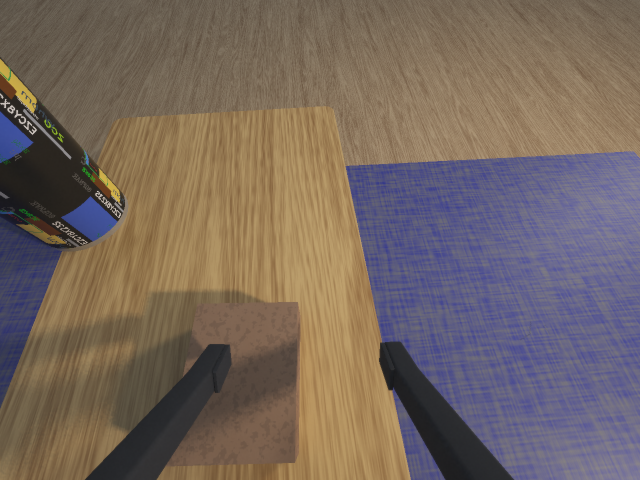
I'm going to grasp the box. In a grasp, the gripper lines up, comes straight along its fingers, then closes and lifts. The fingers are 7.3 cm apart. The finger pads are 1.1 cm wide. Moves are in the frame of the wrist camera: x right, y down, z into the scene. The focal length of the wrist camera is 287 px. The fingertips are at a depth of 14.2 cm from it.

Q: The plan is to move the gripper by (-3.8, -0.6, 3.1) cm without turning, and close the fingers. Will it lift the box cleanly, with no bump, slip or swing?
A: Yes.
